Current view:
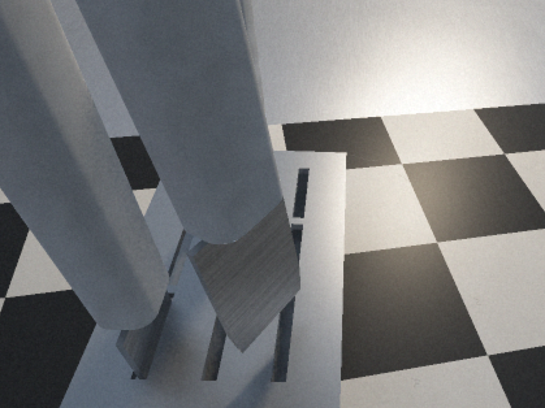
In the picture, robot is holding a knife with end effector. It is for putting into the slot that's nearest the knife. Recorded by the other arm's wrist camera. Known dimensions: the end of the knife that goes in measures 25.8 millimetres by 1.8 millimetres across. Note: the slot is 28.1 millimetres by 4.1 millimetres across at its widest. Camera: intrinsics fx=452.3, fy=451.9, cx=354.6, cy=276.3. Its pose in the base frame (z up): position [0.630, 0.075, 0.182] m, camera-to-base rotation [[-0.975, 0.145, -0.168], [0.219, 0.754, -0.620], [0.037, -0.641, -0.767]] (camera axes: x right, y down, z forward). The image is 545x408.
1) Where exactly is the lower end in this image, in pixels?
[271, 318]

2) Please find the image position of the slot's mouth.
[283, 335]

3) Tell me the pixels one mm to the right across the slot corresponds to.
3.6

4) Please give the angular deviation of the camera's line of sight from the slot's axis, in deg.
33°

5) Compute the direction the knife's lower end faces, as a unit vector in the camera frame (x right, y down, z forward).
[0.06, 0.65, 0.76]

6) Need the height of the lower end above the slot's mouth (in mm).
8 mm

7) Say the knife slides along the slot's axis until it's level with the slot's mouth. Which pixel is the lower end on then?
[275, 336]

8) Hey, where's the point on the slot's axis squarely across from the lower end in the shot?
[281, 318]

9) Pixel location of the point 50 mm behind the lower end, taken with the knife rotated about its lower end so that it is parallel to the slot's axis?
[242, 160]

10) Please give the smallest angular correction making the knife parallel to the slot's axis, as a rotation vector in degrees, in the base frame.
[-2, -5, 0]

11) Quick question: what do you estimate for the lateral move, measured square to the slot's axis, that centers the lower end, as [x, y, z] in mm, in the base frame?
[-2.4, 0.4, 0.0]

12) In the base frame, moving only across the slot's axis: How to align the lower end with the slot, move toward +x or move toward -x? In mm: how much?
-x, 2 mm

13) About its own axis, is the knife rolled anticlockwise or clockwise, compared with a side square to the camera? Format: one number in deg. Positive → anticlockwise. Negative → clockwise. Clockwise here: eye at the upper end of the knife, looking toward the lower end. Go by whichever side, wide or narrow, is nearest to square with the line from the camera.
35

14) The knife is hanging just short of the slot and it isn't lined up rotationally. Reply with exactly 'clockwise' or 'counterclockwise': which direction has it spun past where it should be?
clockwise

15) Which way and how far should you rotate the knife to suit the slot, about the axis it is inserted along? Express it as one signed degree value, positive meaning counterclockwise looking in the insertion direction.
+33°

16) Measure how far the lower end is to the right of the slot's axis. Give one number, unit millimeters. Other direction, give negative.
-2

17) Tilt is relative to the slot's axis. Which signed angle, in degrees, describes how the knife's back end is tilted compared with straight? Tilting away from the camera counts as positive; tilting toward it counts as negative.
+2°

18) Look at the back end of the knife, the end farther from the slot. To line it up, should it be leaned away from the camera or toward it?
Toward it

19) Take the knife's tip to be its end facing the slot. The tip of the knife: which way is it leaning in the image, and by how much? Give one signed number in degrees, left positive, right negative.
-5°
